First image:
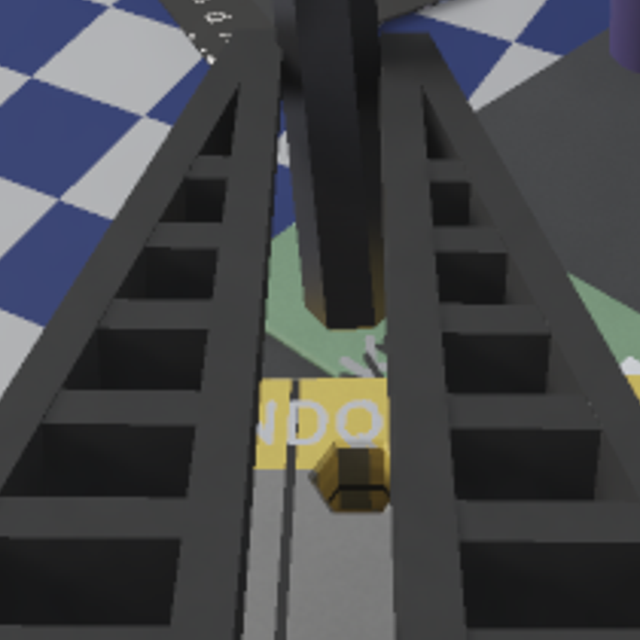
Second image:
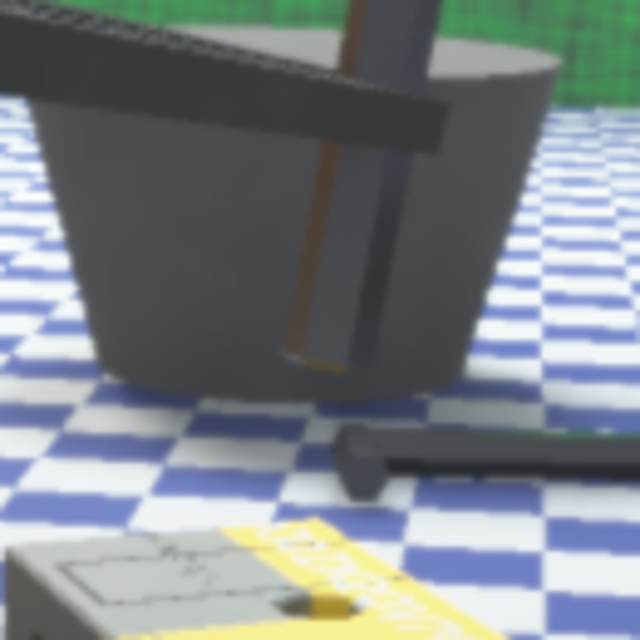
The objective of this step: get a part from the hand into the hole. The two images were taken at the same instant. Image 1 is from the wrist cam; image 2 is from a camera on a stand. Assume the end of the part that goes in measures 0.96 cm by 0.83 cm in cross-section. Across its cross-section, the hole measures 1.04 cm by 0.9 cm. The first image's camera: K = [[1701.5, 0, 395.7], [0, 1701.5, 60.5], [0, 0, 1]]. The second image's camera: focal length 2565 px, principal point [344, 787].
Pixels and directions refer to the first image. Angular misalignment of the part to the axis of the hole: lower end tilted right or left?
right
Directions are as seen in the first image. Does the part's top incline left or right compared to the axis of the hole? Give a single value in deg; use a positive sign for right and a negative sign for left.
-2
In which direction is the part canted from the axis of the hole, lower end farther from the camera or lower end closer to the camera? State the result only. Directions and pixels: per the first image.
closer
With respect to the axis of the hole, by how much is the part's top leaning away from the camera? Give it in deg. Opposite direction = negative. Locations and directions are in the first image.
+11
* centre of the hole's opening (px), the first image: [359, 476]
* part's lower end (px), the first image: [352, 309]
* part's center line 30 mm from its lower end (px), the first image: [328, 42]
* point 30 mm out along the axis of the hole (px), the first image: [351, 283]
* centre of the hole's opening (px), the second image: [321, 606]
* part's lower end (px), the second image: [326, 366]
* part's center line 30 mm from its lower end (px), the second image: [380, 79]
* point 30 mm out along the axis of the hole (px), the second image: [330, 334]
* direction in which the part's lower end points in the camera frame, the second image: [-0.19, 0.96, 0.23]
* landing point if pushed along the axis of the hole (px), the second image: [318, 606]
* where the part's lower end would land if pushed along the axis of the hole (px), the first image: [359, 478]
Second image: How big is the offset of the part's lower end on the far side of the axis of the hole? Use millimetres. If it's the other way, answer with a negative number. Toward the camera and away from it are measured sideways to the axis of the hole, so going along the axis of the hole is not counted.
-0.1
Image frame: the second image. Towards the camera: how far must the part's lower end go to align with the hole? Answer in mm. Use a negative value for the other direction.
-0.1
